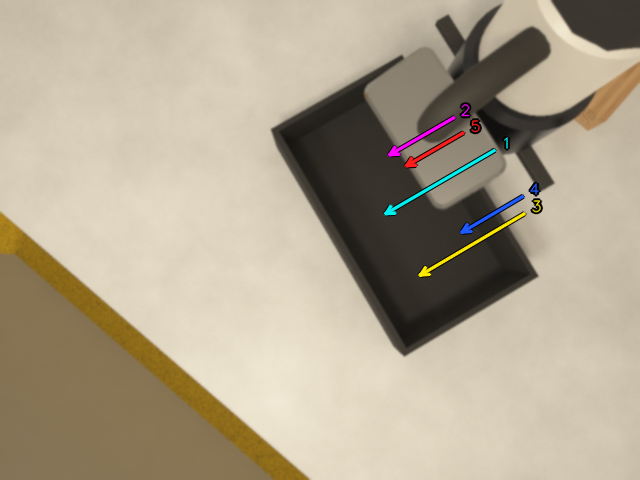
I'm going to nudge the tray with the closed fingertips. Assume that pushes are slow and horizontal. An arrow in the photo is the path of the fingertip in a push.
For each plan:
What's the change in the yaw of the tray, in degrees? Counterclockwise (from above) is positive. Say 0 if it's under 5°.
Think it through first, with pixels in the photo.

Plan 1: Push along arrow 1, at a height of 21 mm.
Center of mass: (396, 208)
Path: (494, 150) to (385, 213)
The line of the push goes through the center of mass.
That leaves almost no lever to turn it.
Answer: 0
